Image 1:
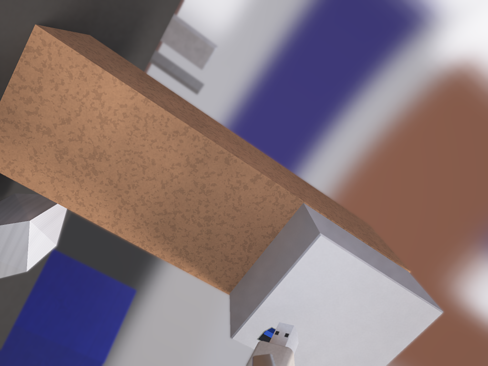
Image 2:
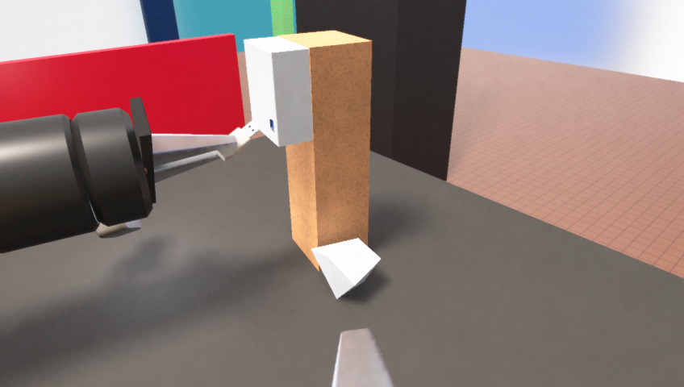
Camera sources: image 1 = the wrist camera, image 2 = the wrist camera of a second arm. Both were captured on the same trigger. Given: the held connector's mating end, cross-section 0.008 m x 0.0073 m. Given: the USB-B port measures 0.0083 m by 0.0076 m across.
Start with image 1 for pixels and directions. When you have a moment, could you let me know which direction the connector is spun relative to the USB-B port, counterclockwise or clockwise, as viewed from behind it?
Counterclockwise
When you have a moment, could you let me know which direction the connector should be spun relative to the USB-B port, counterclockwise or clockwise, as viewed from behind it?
Clockwise
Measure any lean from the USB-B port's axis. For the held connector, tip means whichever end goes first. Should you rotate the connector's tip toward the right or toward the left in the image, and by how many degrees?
Toward the left, 27°
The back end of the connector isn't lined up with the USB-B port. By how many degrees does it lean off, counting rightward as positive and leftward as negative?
-27°
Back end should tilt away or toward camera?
away
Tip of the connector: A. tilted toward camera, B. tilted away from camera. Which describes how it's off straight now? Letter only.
B
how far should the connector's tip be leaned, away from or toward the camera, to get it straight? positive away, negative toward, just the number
-8°
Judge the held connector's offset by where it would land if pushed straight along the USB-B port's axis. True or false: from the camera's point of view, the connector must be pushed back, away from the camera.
True
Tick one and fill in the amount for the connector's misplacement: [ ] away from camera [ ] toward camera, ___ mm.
Toward camera, 9.2 mm
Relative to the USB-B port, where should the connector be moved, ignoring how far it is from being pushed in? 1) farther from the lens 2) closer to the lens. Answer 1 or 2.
1
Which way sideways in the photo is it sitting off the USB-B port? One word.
right
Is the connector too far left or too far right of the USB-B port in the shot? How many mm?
Right, 6.2 mm
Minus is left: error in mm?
6.2 mm
